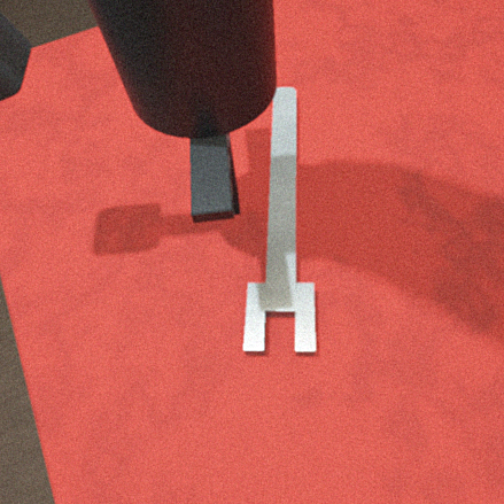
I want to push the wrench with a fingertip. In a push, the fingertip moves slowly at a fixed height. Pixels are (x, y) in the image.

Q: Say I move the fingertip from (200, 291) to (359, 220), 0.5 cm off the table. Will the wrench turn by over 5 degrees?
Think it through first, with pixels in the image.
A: In the image, it goes mostly right.
The center of mass is at (282, 211).
The push's line passes below the center of mass.
Pushing right, below the center of mass, turns it counterclockwise.
Answer: Yes
